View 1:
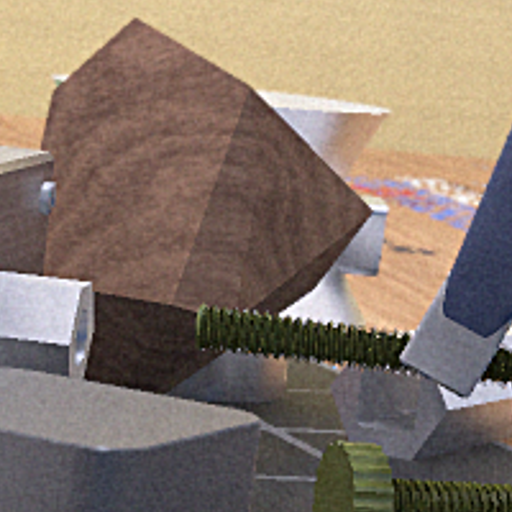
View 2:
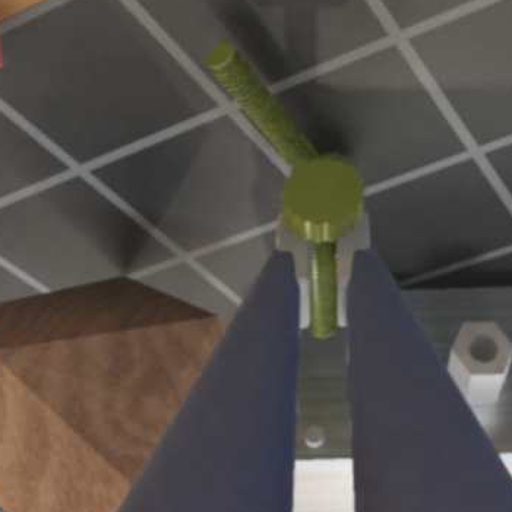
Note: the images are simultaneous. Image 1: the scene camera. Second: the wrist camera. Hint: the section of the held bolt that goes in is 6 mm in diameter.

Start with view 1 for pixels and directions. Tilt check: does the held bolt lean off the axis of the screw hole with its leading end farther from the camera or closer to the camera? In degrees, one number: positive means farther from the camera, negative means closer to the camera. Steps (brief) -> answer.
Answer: If it were straight, the held bolt would be seen about 82° from end-on
It's seen about 82° from end-on
Its rear end leans 82 - 82 = 0°
So: 0
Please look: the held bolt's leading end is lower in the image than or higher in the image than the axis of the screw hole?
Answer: Higher
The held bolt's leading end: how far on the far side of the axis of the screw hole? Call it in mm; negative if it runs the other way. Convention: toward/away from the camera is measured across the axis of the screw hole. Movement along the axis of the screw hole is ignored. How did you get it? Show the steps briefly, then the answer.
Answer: View 1: leading end at [198, 326], screw hole at [81, 337]
View 2: leading end at [323, 325], screw hole at [482, 348]
Let g be the gap along the axis, d the offset away from view 1's camera, and s the offset downward in view 1
s ≈ -3.1 mm
In view 1 it looks 14.3 mm out along the axis: 0.98 g + 0.18 d = 14.3
In view 2 it looks -32.6 mm across the axis (right is positive): -0.97 d - 0.23 s = -32.6
Solving: g = 8.3 mm, d = 34.3 mm
So: 34.3
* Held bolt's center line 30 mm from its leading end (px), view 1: [439, 357]
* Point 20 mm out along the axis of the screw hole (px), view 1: [257, 360]
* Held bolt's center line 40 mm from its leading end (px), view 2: [323, 207]
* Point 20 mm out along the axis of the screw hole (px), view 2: [494, 297]
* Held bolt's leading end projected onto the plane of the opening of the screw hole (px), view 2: [323, 345]
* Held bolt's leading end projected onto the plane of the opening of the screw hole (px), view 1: [133, 318]
